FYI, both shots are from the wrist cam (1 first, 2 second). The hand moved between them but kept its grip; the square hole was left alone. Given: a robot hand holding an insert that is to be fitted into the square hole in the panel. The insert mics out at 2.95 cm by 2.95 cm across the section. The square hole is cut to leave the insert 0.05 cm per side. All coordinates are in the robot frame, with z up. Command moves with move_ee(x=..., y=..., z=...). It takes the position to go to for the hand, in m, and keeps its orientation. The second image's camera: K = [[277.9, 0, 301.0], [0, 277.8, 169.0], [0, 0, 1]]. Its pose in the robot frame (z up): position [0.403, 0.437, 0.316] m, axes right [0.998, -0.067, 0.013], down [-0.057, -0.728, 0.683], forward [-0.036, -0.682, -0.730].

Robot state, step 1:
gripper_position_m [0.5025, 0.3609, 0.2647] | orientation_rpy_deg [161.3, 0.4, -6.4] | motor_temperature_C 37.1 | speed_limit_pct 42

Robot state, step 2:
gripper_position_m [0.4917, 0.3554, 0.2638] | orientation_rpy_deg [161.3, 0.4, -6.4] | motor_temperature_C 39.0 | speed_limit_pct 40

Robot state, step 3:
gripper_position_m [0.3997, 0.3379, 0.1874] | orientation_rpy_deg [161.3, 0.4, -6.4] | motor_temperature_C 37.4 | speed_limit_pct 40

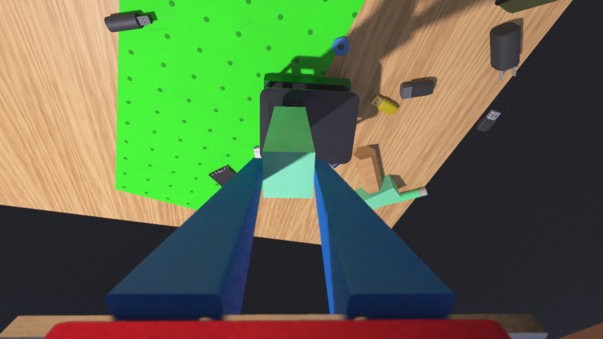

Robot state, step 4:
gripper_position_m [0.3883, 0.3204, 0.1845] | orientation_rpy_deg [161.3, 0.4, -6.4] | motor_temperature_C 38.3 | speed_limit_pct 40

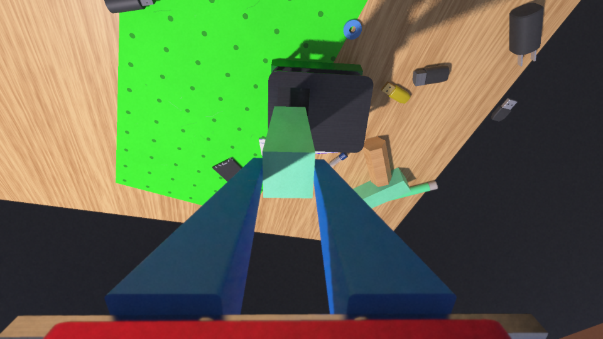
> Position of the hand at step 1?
[0.5025, 0.3609, 0.2647]
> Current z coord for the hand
0.1845 m
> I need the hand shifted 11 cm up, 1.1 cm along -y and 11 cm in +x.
move_ee(x=0.4983, y=0.3094, z=0.2945)
